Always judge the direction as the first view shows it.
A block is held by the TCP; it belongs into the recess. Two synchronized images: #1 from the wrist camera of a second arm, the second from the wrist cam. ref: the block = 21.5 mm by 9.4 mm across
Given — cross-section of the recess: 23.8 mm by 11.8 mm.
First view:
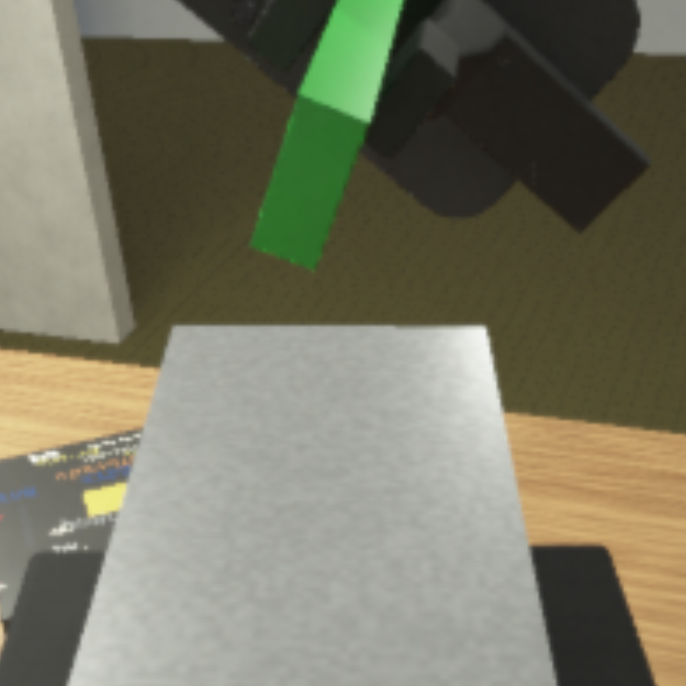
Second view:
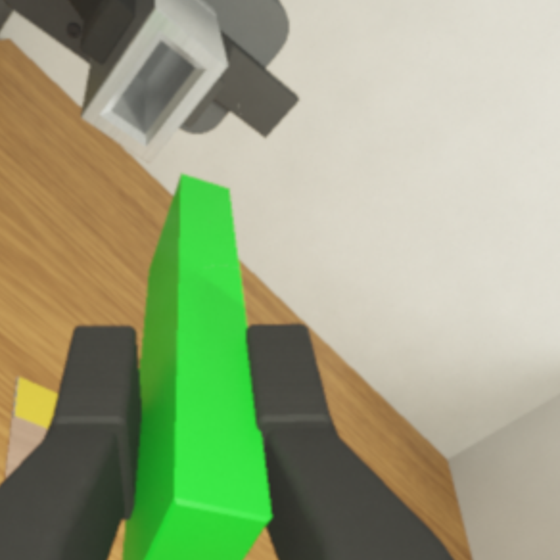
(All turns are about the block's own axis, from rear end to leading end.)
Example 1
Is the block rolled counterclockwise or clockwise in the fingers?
counterclockwise
